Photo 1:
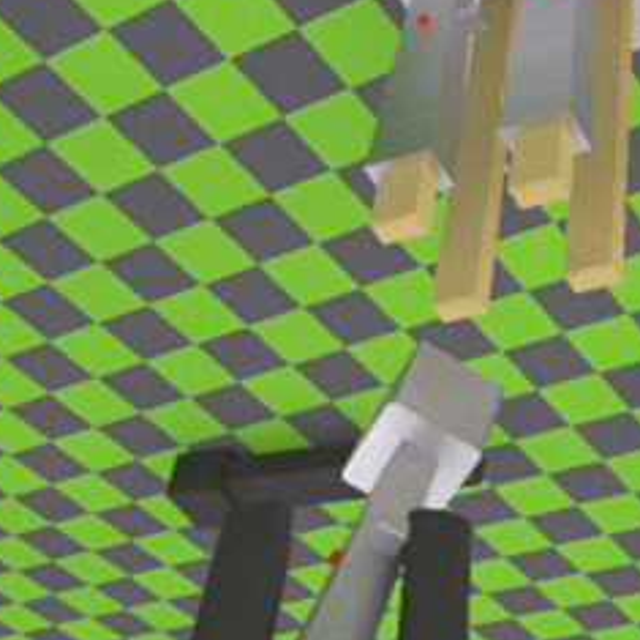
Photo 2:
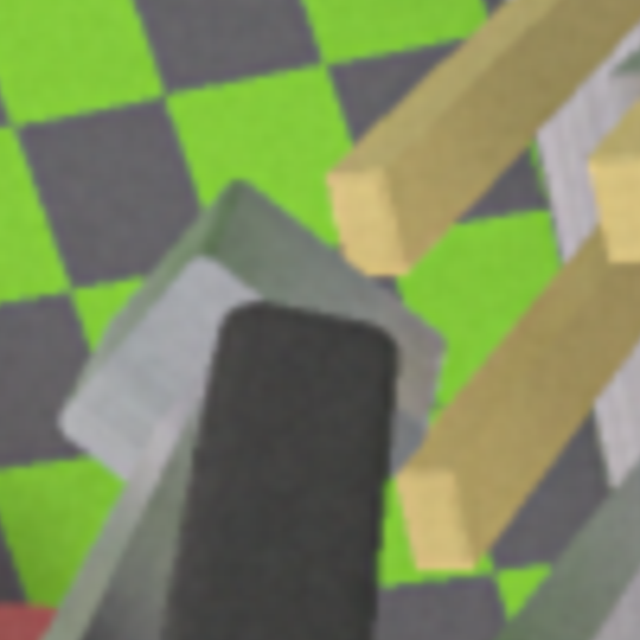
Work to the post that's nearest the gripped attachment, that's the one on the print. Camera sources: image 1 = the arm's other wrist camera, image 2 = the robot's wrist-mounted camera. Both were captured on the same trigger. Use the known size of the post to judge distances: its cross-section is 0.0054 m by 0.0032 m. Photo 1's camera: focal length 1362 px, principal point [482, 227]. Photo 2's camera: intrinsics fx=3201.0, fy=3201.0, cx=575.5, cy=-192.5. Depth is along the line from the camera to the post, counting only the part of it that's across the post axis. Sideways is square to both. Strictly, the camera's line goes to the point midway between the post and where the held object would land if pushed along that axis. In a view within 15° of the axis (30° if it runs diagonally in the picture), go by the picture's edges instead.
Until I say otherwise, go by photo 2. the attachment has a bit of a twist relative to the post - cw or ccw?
ccw

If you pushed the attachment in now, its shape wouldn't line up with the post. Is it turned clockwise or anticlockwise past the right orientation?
It's turned anticlockwise past it.

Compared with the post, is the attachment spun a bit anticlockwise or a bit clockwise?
anticlockwise

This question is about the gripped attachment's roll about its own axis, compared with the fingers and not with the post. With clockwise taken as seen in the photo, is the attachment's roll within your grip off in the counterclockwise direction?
No

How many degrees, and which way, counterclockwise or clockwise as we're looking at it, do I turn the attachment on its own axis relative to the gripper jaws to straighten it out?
25 degrees counterclockwise

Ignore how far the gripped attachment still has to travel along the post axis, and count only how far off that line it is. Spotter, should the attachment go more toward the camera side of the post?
No

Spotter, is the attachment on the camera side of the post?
Yes

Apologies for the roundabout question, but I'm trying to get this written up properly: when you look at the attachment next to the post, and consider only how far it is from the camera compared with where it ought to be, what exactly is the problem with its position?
It's too close to the camera

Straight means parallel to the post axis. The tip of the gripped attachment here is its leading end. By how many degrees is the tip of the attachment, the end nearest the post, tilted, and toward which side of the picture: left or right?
9° to the left

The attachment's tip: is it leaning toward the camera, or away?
away

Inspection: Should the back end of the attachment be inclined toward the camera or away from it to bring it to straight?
The back end should be inclined 15° away from the camera.

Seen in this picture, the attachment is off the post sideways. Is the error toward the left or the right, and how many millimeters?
Toward the right, 0.7 mm
